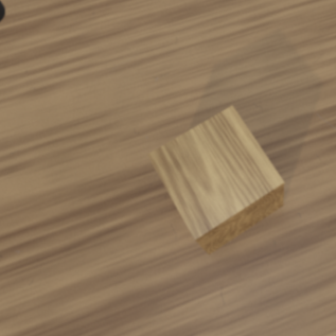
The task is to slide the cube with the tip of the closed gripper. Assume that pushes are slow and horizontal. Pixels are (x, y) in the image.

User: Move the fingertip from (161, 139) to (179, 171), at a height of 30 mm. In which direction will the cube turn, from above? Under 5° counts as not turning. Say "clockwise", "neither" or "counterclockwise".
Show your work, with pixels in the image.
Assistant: In the image, it goes mostly down.
The center of mass is at (220, 182).
The push's line passes left of the center of mass.
Pushing down, left of the center of mass, turns it counterclockwise.
Answer: counterclockwise
